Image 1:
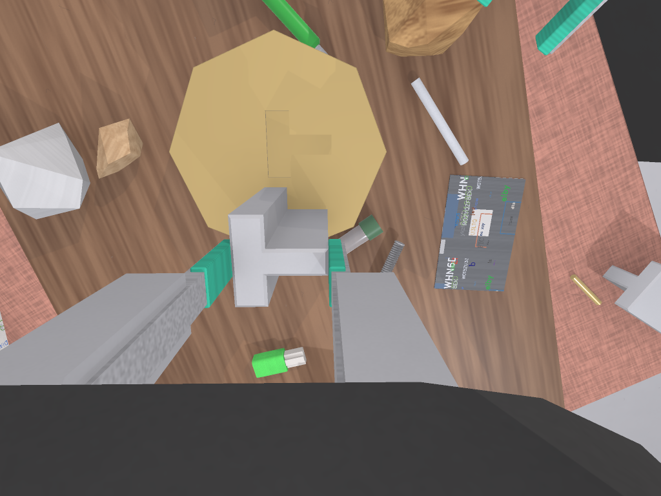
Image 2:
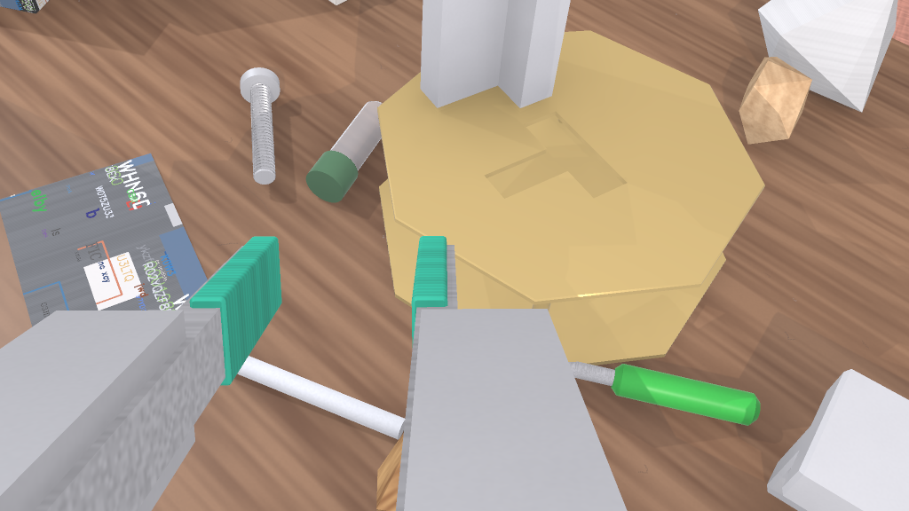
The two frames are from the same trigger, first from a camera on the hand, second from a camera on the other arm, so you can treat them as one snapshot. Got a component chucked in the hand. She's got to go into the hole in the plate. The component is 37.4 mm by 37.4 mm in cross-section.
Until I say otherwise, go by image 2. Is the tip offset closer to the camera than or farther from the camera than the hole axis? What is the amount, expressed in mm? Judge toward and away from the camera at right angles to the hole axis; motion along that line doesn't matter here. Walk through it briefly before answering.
Tip at [475, 84], hole at [543, 165]
Gap along the axis ≈ 0.3 mm
Pushed straight in, it lands at [475, 84]
Its miss has a component of 70.7 px farther from the camera
Scale that way ≈ 2.06 px/mm
Offset = 70.7 / 2.06 = 34.3 mm
So: 34.3 mm farther

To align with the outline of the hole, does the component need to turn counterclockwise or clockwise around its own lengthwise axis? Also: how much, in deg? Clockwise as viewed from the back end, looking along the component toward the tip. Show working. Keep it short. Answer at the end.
Across its tip, its midline runs from [431, 100] to [517, 68]
Matched to the hole, that would run from [431, 100] to [517, 68]
So it's rolled about 0°
So: 0°

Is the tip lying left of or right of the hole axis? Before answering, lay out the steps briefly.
Tip at [475, 84], hole at [543, 165]
Gap along the axis ≈ 0.3 mm
Pushed straight in, it lands at [475, 84]
Its miss has a component of 79.3 px left
Scale that way ≈ 3.05 px/mm
Offset = 79.3 / 3.05 = 26.0 mm
So: left

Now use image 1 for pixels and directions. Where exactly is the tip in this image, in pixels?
[297, 217]

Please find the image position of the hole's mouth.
[299, 144]

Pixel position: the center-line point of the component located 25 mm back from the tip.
[293, 226]

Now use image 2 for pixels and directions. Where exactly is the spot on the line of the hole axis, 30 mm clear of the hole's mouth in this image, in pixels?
[558, 91]

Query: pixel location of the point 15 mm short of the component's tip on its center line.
[478, 47]

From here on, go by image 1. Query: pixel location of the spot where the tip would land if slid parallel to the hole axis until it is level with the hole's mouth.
[297, 217]

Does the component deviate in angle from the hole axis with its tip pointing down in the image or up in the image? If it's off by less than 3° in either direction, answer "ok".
ok
